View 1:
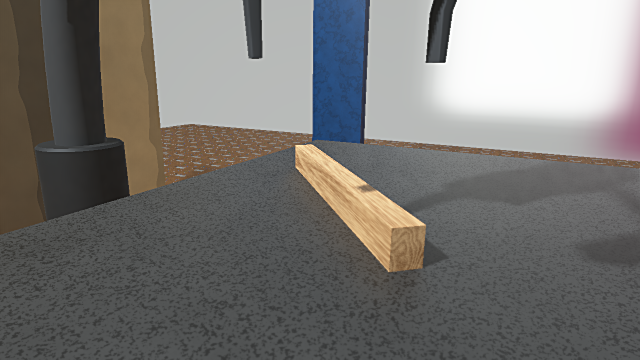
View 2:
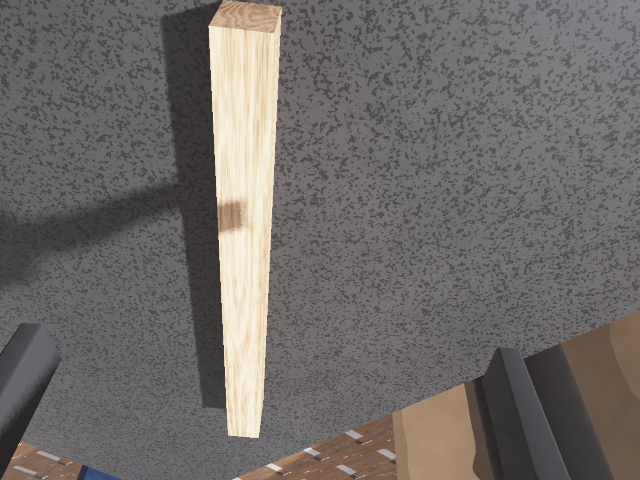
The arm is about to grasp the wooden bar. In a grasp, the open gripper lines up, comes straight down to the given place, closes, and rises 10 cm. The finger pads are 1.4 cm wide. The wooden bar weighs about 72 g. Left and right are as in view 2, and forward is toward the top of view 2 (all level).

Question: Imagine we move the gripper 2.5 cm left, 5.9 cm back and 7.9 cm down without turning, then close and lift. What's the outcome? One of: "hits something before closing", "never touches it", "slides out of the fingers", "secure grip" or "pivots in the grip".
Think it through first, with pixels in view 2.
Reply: Open fingertips: (124, 274) and (360, 286)
Their height above the table: 2.8 cm
Way in: clear.
Between the pads: nothing. They close 0.4 cm short of it.
Answer: never touches it

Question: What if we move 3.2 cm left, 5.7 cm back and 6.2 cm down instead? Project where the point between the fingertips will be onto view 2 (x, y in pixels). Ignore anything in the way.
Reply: (216, 307)

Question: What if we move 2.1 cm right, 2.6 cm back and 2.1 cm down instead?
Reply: (355, 348)
